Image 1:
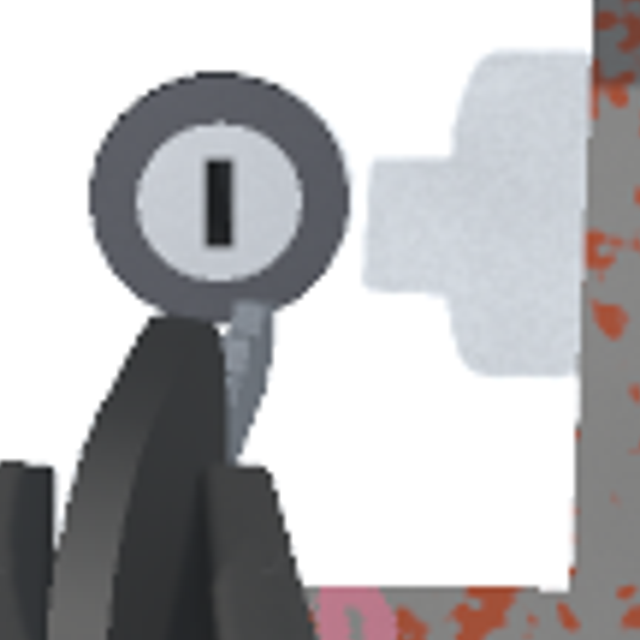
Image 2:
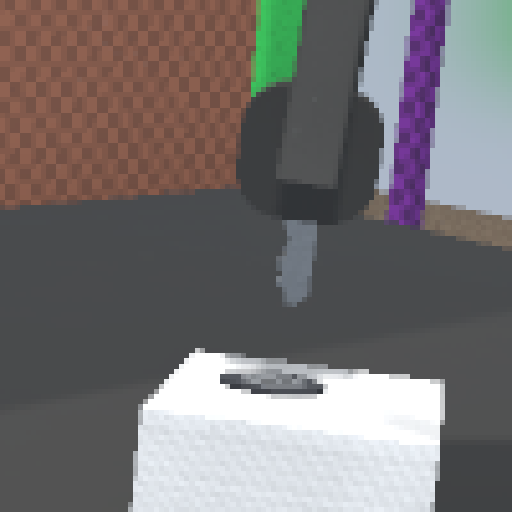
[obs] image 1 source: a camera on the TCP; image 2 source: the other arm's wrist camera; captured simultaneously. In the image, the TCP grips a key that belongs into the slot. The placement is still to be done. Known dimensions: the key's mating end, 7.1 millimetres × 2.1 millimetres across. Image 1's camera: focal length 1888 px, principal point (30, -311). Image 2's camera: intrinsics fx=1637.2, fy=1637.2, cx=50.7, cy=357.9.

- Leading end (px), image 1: (262, 315)
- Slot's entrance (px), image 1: (219, 202)
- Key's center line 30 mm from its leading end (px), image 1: (156, 575)
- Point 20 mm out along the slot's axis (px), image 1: (239, 323)
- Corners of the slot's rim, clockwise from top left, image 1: (203, 156), (235, 157), (234, 247), (203, 247)
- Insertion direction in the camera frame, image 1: [0.03, -0.15, 0.99]
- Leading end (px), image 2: (289, 303)
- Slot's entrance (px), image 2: (272, 380)
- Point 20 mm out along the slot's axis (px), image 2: (283, 282)
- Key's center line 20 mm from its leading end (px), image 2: (301, 211)
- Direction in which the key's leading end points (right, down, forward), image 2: [-0.05, 0.88, 0.46]
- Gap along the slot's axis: 15.8 mm
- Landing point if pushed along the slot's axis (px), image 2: (280, 379)
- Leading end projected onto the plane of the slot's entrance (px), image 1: (244, 220)
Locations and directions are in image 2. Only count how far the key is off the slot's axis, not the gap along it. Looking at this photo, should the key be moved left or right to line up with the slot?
It should be moved left.
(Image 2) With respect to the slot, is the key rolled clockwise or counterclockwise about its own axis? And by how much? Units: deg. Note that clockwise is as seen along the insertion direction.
0 degrees
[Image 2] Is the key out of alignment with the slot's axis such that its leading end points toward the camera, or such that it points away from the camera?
Away
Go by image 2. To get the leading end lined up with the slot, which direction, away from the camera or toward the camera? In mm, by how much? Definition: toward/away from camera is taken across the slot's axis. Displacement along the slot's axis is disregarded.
Toward, 1.9 mm
